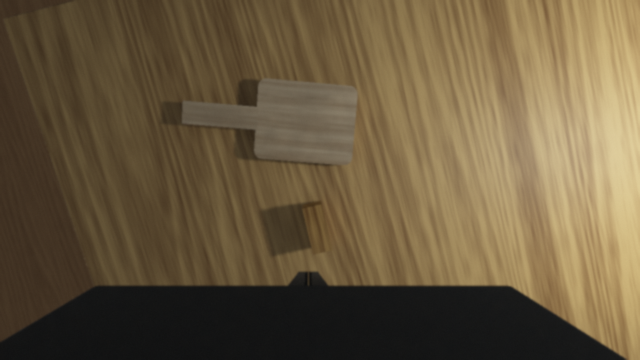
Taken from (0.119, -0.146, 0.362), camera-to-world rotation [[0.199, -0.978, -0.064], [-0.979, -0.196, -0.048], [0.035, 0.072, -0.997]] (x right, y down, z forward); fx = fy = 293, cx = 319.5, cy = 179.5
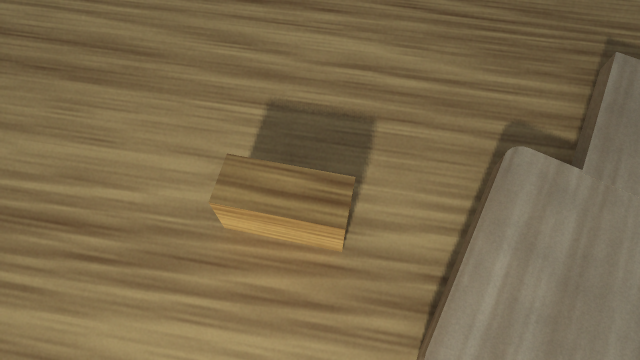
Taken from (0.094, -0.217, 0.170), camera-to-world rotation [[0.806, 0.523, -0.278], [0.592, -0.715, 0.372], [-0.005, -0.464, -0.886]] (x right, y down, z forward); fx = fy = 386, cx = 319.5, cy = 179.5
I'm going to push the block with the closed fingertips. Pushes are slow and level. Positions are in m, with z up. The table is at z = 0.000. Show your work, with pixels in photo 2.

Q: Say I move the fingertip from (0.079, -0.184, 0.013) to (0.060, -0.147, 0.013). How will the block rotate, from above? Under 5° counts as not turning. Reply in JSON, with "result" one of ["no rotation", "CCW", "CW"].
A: Center of mass: (286, 204)
Path: (340, 281) to (353, 189)
Looking along the push, its line passes 0.028 m right of the center of mass.
Pushing on the right turns it counterclockwise.
Answer: {"result": "CCW"}
